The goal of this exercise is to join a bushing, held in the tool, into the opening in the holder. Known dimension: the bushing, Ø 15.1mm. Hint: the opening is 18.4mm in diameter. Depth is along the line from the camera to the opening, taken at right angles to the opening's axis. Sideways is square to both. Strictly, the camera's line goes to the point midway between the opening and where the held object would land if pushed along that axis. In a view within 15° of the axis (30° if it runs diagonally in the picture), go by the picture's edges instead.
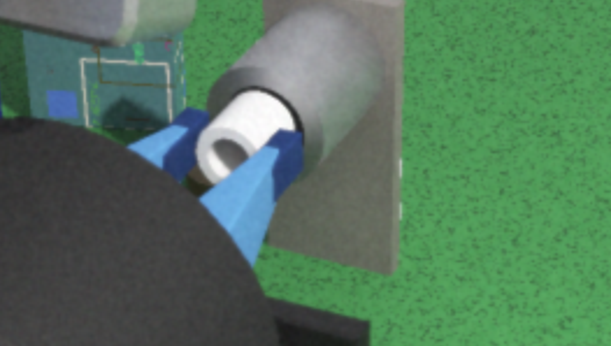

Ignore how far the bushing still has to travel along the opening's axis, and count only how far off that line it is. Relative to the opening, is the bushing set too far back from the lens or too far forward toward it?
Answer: Too far forward toward the lens, 0.9 mm.

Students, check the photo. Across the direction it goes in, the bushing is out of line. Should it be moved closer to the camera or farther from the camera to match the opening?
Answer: Farther

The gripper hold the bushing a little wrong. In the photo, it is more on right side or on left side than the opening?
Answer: Left side

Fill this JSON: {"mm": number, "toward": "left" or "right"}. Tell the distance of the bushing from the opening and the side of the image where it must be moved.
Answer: {"mm": 0.7, "toward": "right"}

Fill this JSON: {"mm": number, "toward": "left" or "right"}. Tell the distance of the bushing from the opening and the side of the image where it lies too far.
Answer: {"mm": 0.7, "toward": "left"}
